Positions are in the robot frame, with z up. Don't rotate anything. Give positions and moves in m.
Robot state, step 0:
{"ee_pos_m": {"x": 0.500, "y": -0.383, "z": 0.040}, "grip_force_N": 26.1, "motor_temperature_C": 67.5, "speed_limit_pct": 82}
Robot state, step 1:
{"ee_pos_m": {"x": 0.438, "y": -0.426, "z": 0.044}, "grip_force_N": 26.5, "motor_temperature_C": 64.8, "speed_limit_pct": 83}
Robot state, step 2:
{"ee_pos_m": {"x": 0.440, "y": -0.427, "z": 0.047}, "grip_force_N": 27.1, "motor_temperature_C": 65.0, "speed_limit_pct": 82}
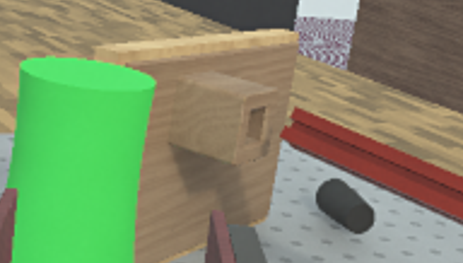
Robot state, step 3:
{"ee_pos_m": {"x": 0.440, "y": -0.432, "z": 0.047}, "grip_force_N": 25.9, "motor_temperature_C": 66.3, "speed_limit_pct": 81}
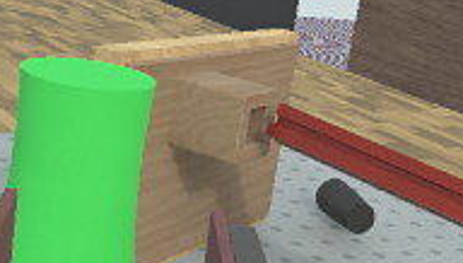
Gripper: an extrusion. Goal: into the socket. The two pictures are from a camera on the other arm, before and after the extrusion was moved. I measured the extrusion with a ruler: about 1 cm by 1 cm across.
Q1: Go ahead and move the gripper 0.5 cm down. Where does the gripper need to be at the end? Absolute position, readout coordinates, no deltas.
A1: {"x": 0.440, "y": -0.432, "z": 0.042}
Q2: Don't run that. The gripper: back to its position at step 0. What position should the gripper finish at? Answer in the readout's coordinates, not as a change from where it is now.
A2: {"x": 0.500, "y": -0.383, "z": 0.040}
